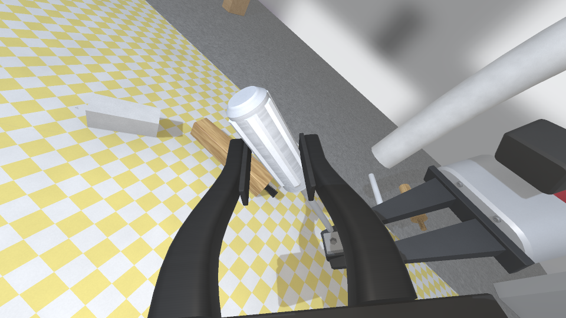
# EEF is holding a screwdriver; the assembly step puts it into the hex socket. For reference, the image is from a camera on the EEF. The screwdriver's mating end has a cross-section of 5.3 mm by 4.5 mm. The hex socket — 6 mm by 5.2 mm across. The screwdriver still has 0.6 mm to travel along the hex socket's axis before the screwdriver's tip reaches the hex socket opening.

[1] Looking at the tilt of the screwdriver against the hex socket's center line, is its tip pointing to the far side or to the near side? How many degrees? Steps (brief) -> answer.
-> Tip at (330, 229)
50 mm back along its center line: (313, 203)
If it were straight, that would be at (328, 199)
The difference has a component of 2.3 px to the near side
At about 1.23 px/mm, that's 2.3 / 1.23 = 1.9 mm
Its back end leans asin(1.9 / 50) = 2° that way, so its tip points to the far side
Answer: far side, 2°
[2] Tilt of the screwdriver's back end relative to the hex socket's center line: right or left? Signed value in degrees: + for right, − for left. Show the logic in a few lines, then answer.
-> Tip at (330, 229)
50 mm back along its center line: (313, 203)
If it were straight, that would be at (328, 199)
The difference has a component of 15.4 px left
At about 1.42 px/mm, that's 15.4 / 1.42 = 10.8 mm
Its back end leans asin(10.8 / 50) = 12° that way, so its tip points right
Answer: -12
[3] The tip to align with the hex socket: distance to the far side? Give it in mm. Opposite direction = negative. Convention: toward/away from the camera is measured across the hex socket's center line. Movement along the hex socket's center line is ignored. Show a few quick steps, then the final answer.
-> Tip at (330, 229), hex socket at (333, 240)
Gap along the axis ≈ 0.6 mm
Pushed straight in, it lands at (330, 230)
Its miss has a component of 10.5 px to the far side
Scale that way ≈ 1.15 px/mm
Offset = 10.5 / 1.15 = 9.1 mm
Answer: -9.1
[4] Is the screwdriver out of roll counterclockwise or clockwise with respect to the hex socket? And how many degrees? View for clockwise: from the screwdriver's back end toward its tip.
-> Hard to tell from this view: probably between 9° clockwise and 28° counterclockwise. I'd look again from closer, or from another side.
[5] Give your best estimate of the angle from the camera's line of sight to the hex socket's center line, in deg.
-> 21°
